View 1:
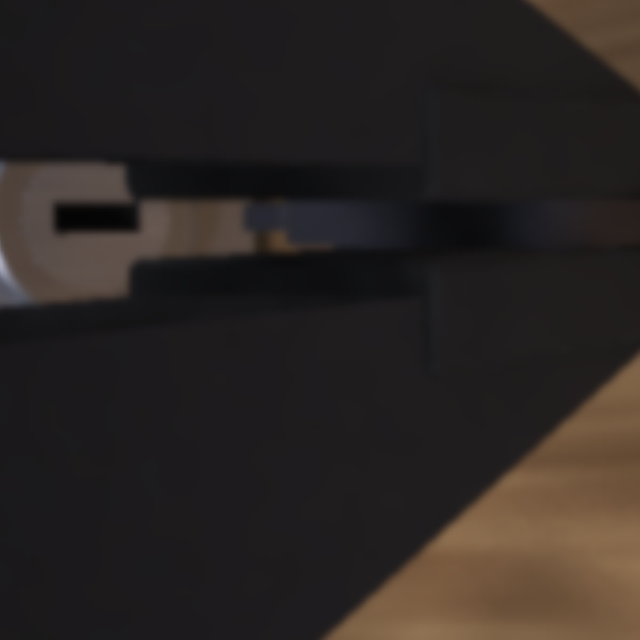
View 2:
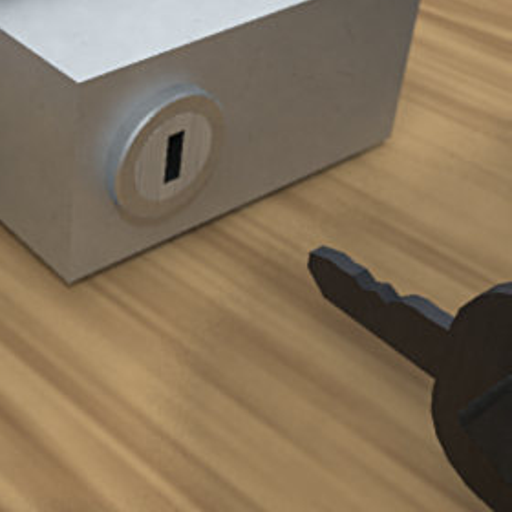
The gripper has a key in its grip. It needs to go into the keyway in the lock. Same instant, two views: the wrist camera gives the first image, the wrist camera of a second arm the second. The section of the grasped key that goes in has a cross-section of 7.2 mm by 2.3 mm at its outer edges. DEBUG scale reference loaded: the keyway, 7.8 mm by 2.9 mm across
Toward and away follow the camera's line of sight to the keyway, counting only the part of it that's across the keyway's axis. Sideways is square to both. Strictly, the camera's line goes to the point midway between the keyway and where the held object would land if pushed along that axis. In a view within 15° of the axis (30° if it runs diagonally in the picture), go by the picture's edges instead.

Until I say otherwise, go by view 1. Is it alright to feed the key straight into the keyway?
Yes. It's lined up and straight, so slide it straight in.
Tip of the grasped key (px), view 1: [255, 217]
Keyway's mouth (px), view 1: [97, 217]
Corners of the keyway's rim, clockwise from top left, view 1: [52, 202], [139, 201], [140, 232], [53, 234]
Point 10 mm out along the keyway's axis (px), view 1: [160, 218]
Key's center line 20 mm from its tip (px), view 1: [407, 219]
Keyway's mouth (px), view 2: [173, 157]
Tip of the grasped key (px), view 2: [315, 255]
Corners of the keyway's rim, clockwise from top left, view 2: [167, 135], [184, 129], [179, 177], [163, 184]
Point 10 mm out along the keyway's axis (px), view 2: [227, 195]
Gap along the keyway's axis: 24.1 mm
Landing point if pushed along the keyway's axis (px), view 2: [174, 156]
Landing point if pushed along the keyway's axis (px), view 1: [97, 215]

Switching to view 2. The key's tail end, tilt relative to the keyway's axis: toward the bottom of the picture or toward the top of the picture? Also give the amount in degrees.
0 degrees
